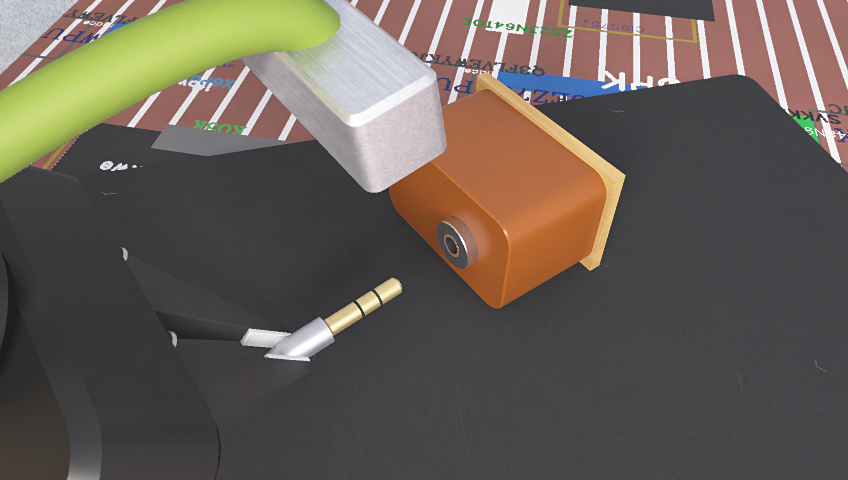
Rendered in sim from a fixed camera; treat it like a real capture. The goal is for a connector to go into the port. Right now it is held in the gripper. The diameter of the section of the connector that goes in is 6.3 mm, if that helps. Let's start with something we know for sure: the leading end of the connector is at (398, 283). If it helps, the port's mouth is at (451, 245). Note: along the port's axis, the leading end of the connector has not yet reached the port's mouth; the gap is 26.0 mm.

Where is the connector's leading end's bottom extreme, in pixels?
(402, 289)
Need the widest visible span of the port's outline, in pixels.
19 px
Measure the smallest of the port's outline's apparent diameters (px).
8 px
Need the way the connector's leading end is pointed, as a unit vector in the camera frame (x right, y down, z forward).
[0.80, -0.49, 0.33]
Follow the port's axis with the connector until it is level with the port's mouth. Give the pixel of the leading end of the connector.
(457, 252)
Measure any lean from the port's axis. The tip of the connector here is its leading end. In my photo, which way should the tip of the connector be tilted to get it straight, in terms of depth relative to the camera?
Away from the camera
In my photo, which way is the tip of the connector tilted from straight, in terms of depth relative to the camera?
Toward the camera
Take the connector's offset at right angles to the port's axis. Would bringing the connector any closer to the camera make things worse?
Yes
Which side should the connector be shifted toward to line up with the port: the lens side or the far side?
the far side
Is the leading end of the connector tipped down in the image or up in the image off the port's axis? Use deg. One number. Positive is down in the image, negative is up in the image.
-4
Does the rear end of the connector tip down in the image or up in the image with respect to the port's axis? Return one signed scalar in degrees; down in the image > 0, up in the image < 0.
4
